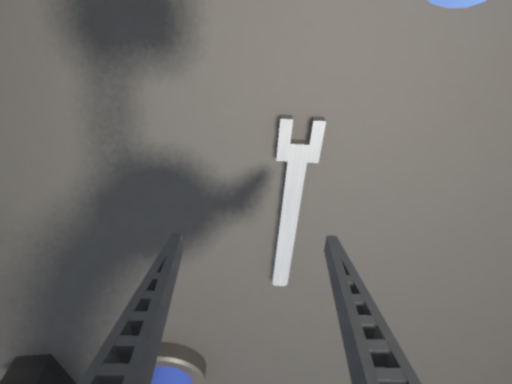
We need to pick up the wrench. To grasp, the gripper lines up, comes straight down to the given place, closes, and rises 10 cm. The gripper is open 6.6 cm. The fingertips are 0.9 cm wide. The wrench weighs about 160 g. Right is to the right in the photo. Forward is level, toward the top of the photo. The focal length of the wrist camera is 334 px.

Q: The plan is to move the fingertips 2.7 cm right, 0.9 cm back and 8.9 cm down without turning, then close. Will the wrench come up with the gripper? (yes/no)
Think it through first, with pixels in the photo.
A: Open fingertips: (246, 162) and (341, 164)
Their height above the table: 1.1 cm
Way in: clear.
Between the pads: nothing. They close 0.3 cm short of it.
Answer: no
